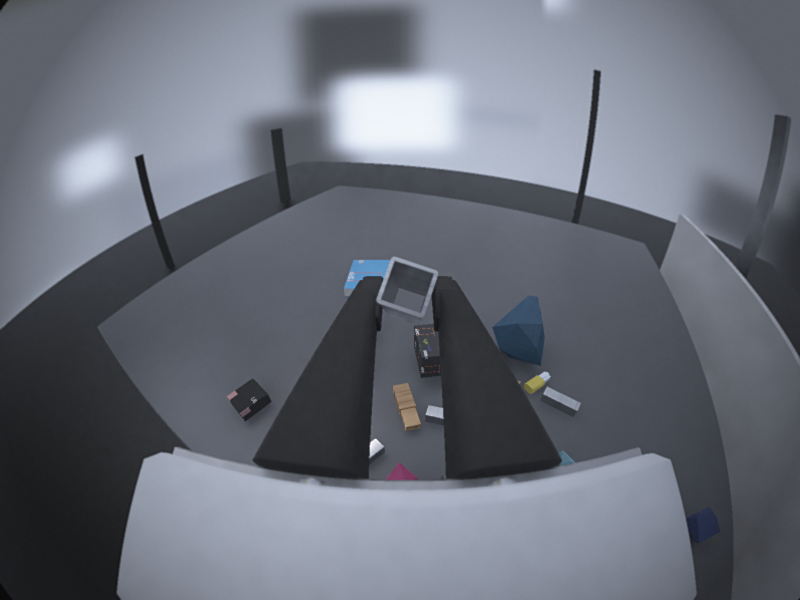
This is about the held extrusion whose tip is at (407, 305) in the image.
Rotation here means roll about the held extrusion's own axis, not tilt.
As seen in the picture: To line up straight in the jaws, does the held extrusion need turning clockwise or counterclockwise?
Counterclockwise
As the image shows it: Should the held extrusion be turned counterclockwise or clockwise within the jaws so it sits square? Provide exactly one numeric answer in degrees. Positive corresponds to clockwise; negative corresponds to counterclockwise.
-19
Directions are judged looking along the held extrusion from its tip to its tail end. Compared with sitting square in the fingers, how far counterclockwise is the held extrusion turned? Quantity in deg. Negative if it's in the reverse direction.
19
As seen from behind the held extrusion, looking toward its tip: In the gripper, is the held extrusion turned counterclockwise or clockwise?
Clockwise
